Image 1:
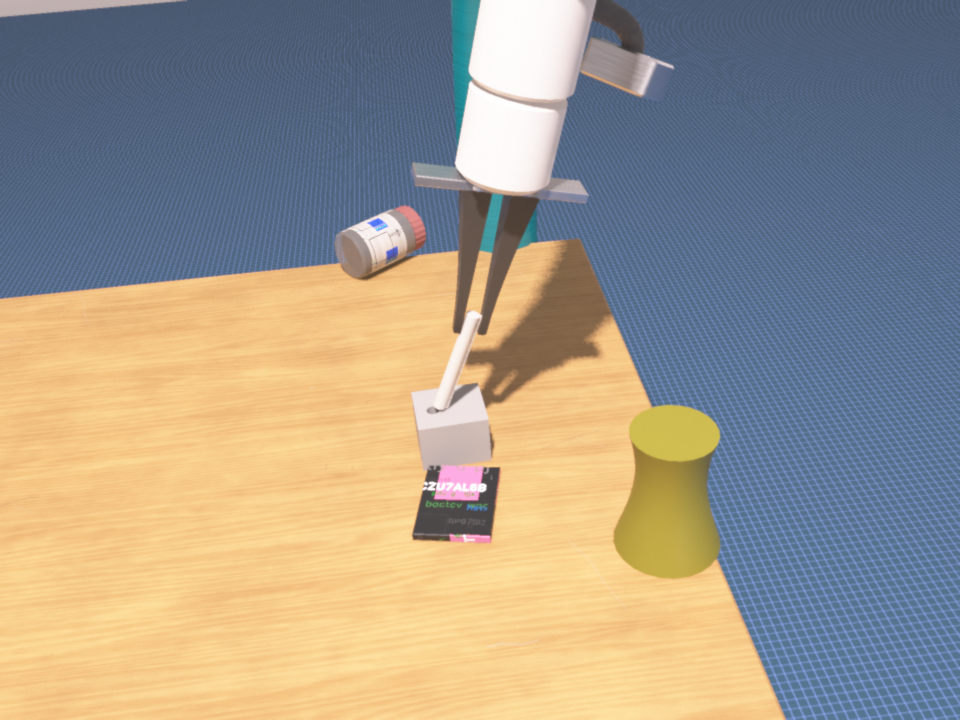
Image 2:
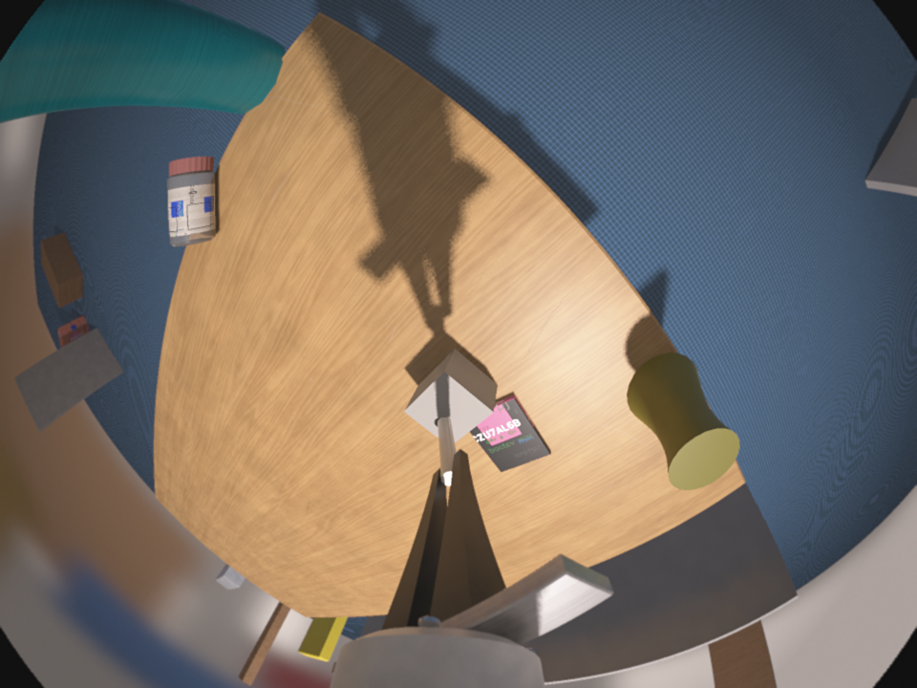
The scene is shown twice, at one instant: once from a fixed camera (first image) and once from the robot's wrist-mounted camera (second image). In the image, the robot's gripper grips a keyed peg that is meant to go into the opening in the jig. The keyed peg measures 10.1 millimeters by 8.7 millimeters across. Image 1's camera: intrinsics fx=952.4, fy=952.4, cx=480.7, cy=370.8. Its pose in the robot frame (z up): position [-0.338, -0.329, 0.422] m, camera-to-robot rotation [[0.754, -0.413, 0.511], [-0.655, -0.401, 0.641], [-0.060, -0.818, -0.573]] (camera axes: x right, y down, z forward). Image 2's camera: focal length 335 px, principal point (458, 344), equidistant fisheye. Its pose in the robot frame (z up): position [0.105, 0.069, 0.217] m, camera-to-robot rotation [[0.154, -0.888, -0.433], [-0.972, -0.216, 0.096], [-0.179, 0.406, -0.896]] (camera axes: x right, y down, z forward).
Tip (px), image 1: (439, 406)
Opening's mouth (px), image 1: (433, 410)
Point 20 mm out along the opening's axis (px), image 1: (430, 386)
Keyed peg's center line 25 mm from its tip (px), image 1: (450, 376)
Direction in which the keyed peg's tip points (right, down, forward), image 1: [-0.31, 0.80, 0.51]
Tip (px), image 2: (443, 422)
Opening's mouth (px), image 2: (440, 422)
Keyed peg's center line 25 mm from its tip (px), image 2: (445, 437)
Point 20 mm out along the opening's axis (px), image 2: (433, 441)
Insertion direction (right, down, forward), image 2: [0.18, -0.41, 0.90]
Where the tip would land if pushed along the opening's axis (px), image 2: (444, 420)
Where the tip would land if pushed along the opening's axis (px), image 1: (439, 409)

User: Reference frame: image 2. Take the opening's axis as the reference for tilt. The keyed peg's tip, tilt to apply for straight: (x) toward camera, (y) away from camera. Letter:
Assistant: x

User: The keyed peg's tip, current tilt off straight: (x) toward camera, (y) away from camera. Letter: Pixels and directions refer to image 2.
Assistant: y

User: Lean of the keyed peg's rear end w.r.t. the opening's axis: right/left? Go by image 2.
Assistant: Right

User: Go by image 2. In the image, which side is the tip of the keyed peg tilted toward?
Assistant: Left

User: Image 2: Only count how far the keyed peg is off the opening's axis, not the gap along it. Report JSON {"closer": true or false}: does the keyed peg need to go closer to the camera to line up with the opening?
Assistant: {"closer": false}
